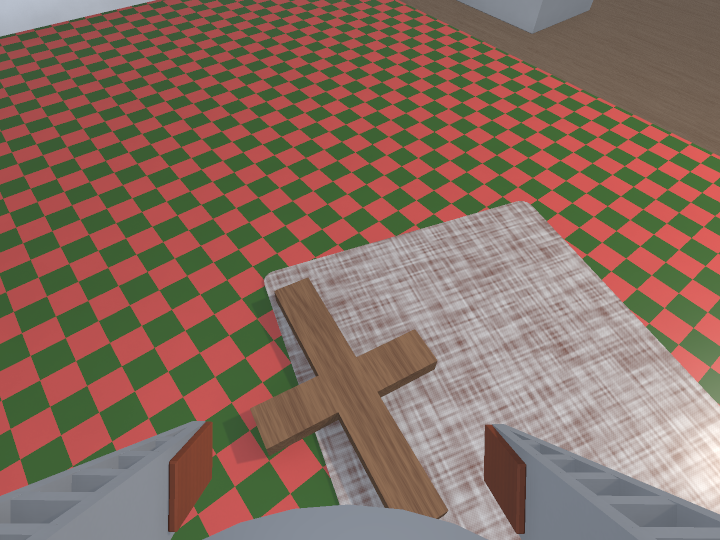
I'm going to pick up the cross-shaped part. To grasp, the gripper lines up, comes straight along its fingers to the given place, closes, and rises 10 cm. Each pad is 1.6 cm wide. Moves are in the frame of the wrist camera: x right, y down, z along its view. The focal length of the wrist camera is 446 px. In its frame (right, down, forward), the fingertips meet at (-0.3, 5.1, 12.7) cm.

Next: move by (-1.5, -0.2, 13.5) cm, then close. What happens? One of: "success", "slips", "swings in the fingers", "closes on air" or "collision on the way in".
collision on the way in
